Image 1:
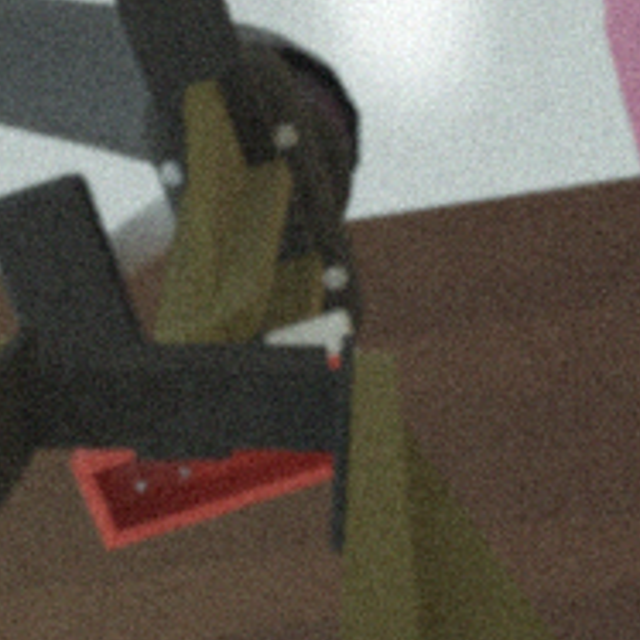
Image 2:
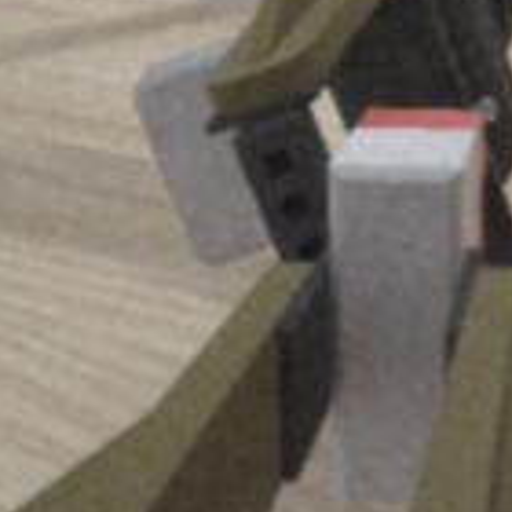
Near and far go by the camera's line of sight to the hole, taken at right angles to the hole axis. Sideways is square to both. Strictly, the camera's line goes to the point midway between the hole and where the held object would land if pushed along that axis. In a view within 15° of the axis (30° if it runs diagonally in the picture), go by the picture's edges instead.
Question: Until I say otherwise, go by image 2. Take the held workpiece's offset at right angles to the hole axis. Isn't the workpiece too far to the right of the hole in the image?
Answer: No

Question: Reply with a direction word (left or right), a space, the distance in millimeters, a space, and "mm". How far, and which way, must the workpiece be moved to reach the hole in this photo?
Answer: right 13 mm

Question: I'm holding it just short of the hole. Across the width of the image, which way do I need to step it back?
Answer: To the right.

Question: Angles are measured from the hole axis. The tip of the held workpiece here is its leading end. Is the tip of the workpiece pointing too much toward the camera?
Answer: Yes

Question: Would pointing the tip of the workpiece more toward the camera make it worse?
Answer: Yes

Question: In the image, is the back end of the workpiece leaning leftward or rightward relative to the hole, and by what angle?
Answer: Leftward, 7°

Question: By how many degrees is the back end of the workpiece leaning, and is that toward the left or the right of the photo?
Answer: 7°, toward the left.

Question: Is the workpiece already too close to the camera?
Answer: No

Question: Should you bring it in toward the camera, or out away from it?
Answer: In toward the camera
